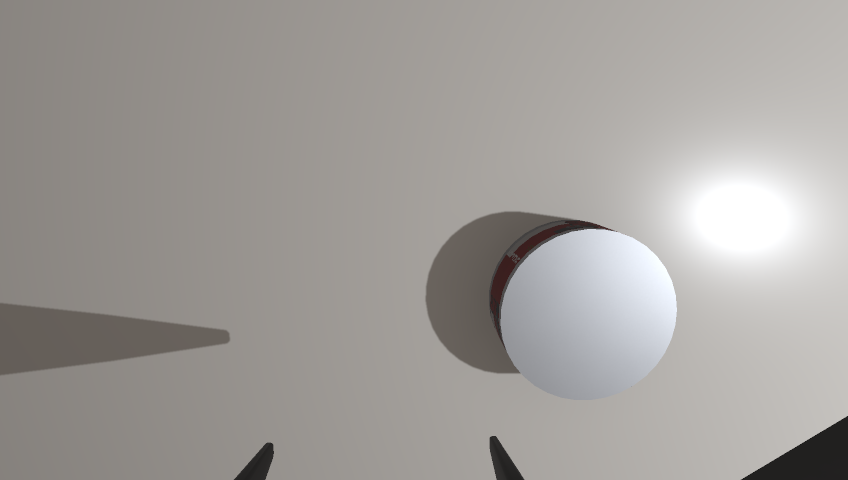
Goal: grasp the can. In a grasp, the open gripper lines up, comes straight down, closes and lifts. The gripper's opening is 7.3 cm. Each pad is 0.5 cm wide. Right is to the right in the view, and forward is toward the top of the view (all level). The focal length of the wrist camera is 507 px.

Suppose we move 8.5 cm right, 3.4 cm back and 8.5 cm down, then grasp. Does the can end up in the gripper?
No.
